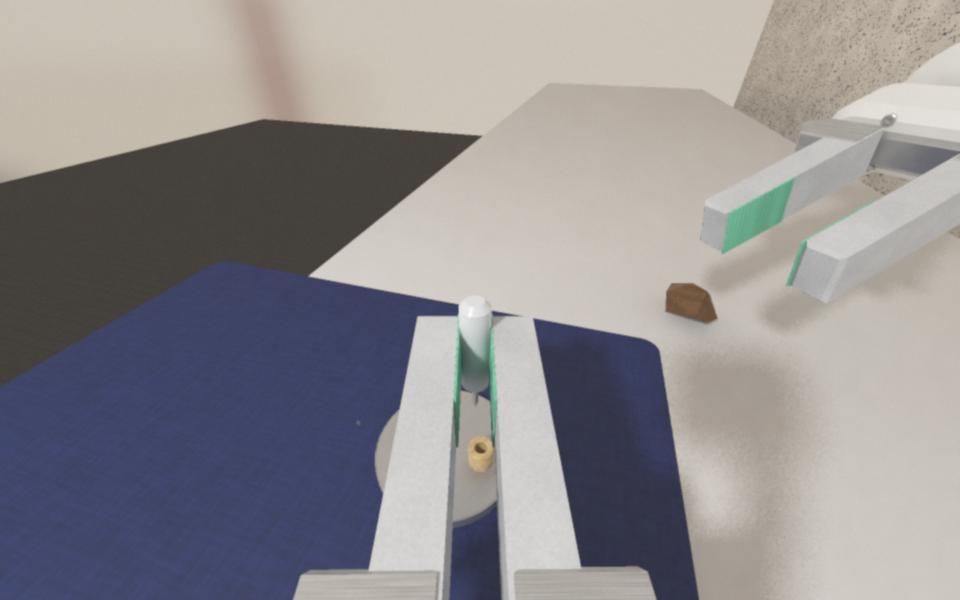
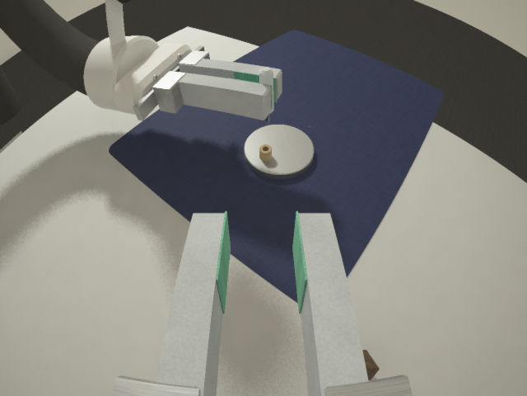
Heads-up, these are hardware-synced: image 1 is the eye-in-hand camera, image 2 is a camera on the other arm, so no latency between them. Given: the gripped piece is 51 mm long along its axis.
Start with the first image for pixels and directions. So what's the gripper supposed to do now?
Move the gripped piece 3 mm right and 1 mm towards the camera. Then guide it straight in.
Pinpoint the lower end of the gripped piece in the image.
(475, 406)
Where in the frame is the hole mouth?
(481, 447)
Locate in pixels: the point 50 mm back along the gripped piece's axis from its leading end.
(475, 303)
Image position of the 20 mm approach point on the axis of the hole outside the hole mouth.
(481, 417)
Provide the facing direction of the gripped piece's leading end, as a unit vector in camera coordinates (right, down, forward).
[-0.01, 0.79, 0.61]
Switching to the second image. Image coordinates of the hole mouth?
(265, 148)
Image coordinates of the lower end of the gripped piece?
(267, 124)
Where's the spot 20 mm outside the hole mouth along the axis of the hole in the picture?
(265, 131)
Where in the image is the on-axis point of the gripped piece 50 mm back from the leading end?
(266, 69)
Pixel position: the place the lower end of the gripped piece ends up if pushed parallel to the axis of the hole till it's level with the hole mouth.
(267, 146)
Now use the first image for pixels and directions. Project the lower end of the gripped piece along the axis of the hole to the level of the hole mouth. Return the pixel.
(475, 444)
